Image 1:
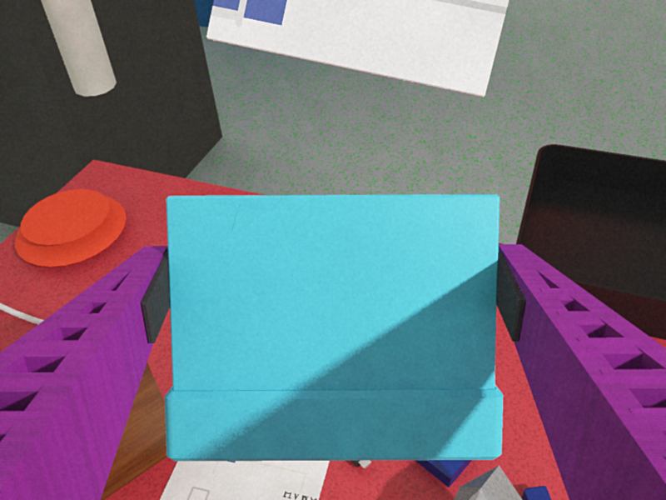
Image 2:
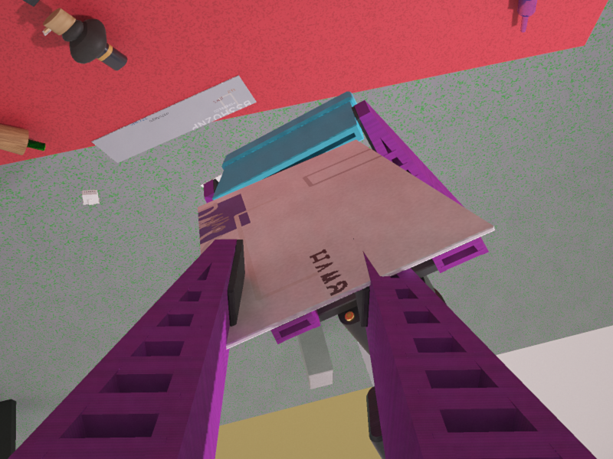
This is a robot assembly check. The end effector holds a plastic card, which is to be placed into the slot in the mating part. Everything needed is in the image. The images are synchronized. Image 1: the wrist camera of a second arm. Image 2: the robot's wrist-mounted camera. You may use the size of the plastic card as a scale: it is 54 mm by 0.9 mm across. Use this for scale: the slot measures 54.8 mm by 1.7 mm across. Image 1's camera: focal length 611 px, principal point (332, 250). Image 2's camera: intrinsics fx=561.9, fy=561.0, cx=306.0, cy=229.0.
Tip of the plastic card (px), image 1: (342, 67)
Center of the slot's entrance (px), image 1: (332, 195)
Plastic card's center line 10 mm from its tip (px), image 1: (354, 13)
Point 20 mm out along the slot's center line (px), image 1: (332, 82)
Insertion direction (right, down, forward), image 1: [0.00, 0.99, 0.11]
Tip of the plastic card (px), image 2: (277, 174)
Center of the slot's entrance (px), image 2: (286, 169)
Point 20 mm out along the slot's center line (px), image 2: (283, 190)
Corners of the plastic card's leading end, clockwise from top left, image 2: (201, 205), (351, 141), (352, 143), (202, 207)
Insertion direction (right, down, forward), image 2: [0.00, -0.43, 0.90]
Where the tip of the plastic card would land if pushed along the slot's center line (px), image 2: (281, 151)
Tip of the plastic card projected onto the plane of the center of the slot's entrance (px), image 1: (342, 194)

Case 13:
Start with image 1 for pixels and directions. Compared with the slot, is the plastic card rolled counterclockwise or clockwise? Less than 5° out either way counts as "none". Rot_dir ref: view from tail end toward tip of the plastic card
Clockwise

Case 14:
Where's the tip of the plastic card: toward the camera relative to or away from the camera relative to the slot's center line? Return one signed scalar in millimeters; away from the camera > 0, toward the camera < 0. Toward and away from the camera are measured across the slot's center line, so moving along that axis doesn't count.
6.9

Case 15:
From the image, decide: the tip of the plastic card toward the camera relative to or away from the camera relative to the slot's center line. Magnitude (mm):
6.9 mm away

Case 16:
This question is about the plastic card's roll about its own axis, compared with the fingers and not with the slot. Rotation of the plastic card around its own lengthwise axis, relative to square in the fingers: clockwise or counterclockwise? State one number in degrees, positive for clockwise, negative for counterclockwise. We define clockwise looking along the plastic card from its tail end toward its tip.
-21

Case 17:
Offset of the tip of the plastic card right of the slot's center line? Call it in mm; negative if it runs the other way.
1.8

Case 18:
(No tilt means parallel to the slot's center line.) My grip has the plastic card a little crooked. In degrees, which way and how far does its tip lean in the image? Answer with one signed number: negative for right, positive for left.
13°

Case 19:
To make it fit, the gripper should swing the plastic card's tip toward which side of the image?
Right

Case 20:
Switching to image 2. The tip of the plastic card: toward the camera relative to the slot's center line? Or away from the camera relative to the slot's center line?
Toward

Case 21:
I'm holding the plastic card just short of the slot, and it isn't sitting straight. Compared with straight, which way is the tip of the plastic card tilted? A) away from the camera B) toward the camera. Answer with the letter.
A

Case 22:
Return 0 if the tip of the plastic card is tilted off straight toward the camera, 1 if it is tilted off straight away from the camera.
1
